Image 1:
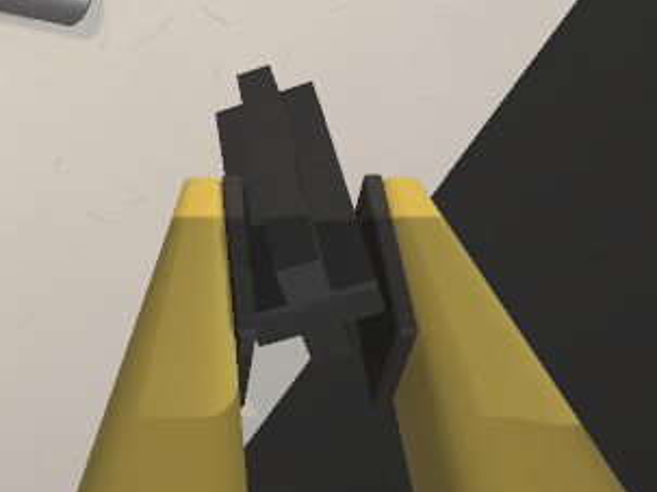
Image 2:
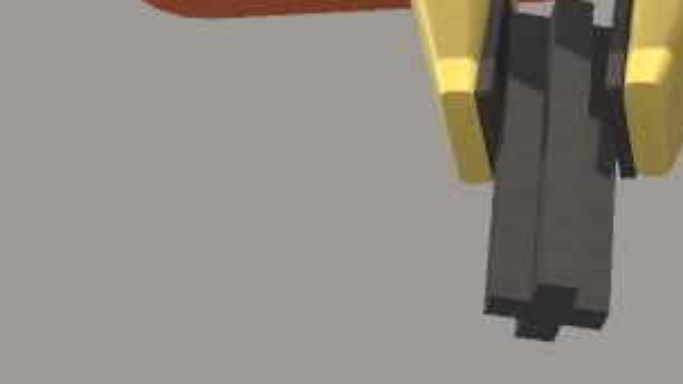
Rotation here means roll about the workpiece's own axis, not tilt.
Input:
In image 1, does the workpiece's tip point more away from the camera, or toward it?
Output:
Away
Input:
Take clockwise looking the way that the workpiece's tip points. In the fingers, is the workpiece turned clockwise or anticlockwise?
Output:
Anticlockwise
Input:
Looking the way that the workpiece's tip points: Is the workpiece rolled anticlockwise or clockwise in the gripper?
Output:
Anticlockwise
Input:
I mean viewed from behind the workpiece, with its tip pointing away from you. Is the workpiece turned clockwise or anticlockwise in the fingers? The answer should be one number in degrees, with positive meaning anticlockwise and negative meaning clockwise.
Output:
21
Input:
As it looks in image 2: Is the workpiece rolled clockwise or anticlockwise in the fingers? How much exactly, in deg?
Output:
21 deg clockwise
